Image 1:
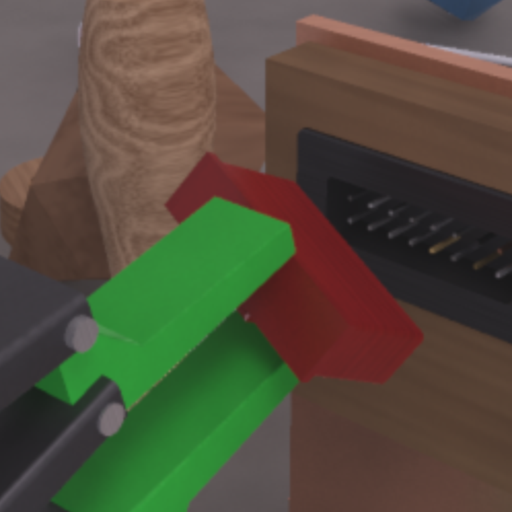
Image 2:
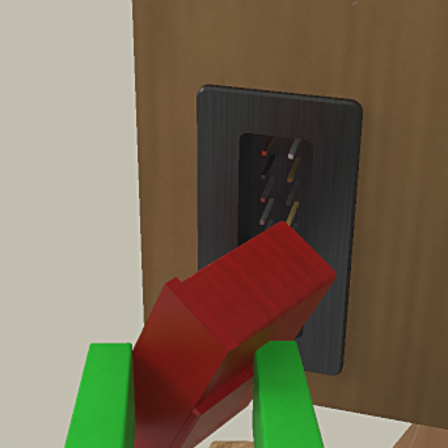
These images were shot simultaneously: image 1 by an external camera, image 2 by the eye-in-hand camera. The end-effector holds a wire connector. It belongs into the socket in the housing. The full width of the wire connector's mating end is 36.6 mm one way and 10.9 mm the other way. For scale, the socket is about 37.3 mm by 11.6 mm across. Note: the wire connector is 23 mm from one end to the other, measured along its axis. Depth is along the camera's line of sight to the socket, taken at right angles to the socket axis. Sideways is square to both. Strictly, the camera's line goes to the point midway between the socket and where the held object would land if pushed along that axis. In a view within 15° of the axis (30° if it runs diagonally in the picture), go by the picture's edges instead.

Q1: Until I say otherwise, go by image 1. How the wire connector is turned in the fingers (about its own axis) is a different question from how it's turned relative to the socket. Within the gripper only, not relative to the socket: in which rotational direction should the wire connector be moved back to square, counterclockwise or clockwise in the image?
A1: Counterclockwise

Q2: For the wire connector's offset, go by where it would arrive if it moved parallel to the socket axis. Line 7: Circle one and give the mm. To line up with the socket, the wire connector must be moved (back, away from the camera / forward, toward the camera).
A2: Forward, toward the camera, 4 mm

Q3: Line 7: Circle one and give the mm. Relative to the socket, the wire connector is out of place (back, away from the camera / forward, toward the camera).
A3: Back, away from the camera, 4 mm

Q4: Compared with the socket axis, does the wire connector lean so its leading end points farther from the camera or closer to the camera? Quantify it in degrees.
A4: farther, 18.4°

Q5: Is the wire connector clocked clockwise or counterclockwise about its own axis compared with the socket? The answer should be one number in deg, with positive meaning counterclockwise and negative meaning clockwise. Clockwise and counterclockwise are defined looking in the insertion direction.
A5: -25.5

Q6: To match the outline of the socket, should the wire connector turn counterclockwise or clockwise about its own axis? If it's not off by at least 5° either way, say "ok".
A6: counterclockwise

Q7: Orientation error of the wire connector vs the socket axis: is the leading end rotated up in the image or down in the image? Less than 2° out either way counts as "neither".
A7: down
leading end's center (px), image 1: [335, 279]
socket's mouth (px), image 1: [416, 238]
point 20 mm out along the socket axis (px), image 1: [339, 280]
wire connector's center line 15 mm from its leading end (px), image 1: [281, 268]
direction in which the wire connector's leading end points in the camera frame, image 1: [0.66, 0.18, 0.73]
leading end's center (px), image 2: [263, 319]
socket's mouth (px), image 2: [272, 240]
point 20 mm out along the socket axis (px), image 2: [243, 311]
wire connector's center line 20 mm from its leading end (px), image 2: [167, 386]
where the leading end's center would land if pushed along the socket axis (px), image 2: [285, 260]
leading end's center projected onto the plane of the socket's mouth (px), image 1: [398, 244]

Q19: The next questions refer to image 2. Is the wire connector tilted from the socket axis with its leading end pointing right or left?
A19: right

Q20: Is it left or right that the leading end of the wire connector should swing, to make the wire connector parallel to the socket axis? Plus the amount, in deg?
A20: left, 26.3°

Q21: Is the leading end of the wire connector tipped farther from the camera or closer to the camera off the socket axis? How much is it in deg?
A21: closer, 8.9°

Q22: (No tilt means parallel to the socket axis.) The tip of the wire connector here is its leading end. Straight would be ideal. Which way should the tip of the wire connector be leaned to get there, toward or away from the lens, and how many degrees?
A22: Away from the lens, 8.9°

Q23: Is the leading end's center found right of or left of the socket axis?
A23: right

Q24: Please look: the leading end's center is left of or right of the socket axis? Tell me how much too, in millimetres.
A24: right, 3 mm
